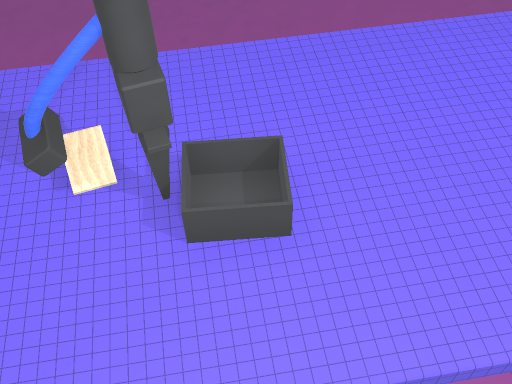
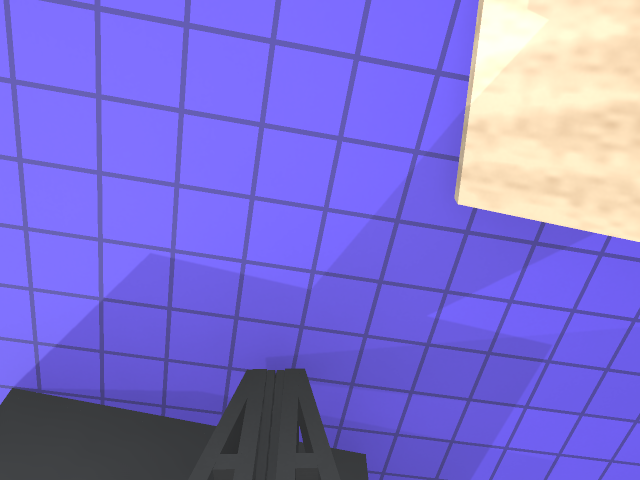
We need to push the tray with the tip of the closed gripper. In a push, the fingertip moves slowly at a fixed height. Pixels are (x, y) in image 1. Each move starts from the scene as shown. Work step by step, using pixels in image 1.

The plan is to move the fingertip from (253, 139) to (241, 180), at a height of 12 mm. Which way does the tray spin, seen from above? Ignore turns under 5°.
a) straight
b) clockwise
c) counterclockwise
Center of mass: (236, 191)
The line of the push goes through the center of mass.
That leaves almost no lever to turn it.
Answer: a

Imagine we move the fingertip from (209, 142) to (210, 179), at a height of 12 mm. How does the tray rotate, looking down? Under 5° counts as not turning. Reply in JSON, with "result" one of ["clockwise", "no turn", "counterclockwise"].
Center of mass: (236, 191)
Looking along the push, its line passes 27 mm right of the center of mass.
Pushing on the right turns it counterclockwise.
Answer: {"result": "counterclockwise"}

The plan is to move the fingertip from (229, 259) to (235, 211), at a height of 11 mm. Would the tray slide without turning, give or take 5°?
Center of mass: (236, 191)
Looking along the push, its line passes 1 mm right of the center of mass.
That leaves almost no lever to turn it.
Answer: Yes
